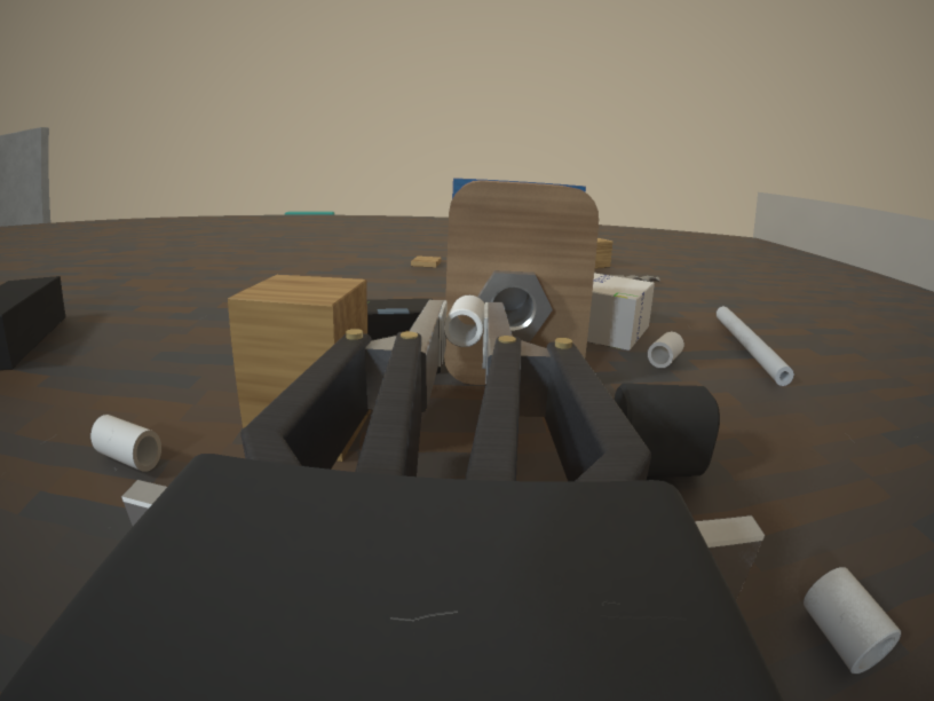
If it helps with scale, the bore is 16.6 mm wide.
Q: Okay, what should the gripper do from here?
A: Swing the held insert's tail end 5° right and 3° away from the camera, pivoting on its tip. Move the held insert 17.0 mm right and 2.4 mm away from the camera. Then push it straight in.
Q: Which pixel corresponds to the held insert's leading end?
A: (469, 312)
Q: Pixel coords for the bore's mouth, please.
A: (513, 308)
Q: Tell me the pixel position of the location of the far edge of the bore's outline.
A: (514, 327)
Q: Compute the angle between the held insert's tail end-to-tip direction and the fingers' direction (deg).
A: 5°
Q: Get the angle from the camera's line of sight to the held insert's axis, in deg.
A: 15°
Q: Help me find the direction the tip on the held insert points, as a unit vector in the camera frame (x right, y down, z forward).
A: [0.07, -0.22, 0.97]
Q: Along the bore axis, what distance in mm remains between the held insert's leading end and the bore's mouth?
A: 8.5 mm
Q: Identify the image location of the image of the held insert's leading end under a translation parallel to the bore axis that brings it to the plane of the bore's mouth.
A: (470, 306)
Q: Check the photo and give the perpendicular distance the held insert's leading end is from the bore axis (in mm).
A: 17.1 mm
